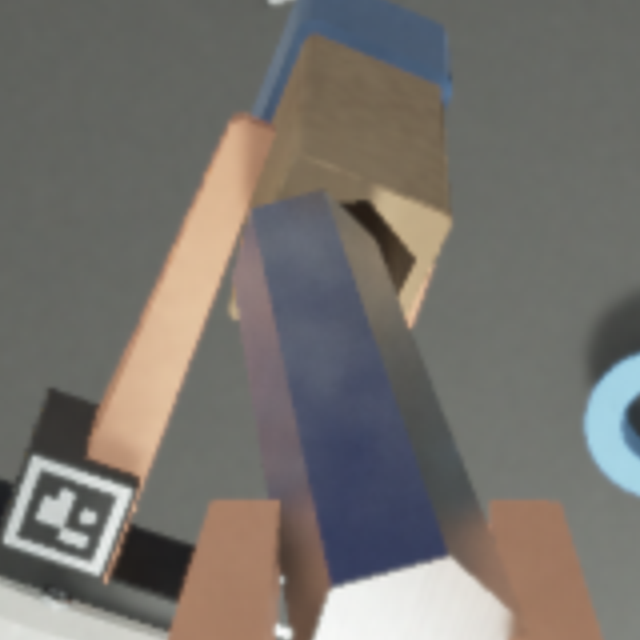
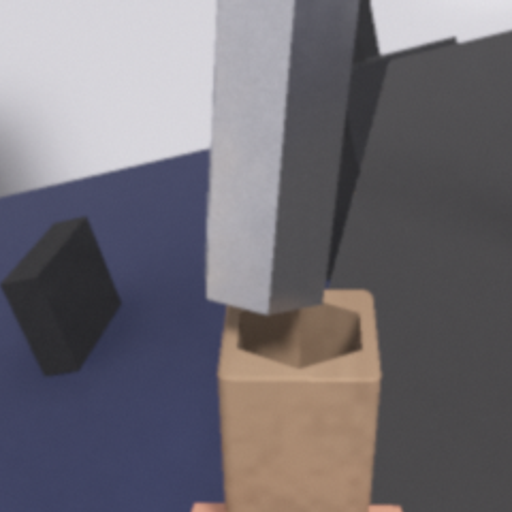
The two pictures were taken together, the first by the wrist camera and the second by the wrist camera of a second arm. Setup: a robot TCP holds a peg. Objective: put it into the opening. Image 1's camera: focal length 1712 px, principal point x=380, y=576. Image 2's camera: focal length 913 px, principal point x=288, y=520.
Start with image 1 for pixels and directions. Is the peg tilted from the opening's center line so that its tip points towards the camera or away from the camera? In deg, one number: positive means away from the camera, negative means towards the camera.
6.2

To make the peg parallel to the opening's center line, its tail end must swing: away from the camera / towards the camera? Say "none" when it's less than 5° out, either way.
Away

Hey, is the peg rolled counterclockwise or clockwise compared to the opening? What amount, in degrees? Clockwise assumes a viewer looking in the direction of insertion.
6.1° counterclockwise

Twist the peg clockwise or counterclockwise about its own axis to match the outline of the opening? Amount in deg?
6.1° clockwise

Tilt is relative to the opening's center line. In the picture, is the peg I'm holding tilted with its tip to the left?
Yes

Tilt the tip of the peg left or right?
Right

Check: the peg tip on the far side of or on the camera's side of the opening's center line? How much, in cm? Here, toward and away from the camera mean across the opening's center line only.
0.33 cm to the camera's side

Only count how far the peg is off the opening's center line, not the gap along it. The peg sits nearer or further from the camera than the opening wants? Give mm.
Nearer, 3.3 mm.
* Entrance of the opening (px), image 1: x=338, y=267
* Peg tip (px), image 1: x=303, y=259
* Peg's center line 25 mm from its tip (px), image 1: x=324, y=335
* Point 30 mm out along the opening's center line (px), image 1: x=332, y=383
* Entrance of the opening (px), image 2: x=299, y=330
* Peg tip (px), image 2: x=262, y=289
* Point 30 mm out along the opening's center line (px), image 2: x=303, y=106
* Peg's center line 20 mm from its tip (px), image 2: x=274, y=135
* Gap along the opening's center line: 0.53 cm
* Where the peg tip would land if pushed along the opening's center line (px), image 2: x=263, y=323
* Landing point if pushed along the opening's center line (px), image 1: x=305, y=240
